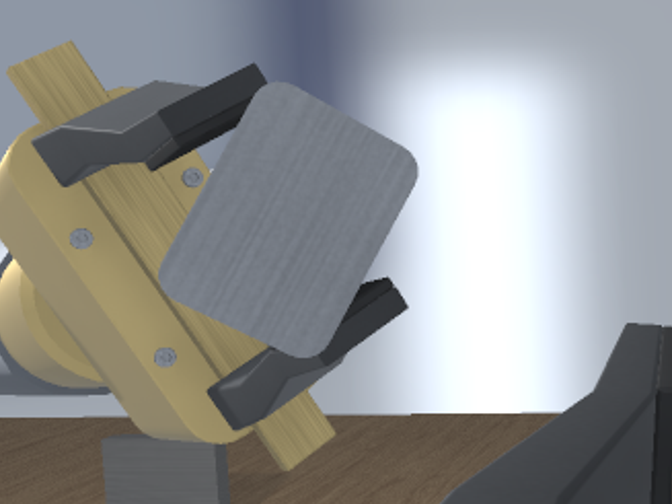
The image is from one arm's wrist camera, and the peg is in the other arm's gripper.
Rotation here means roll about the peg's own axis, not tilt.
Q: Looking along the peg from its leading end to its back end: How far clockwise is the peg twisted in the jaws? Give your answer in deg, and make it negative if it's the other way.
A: -30.3

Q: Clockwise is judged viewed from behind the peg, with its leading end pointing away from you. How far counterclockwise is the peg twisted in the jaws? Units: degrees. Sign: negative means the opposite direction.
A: -30.3
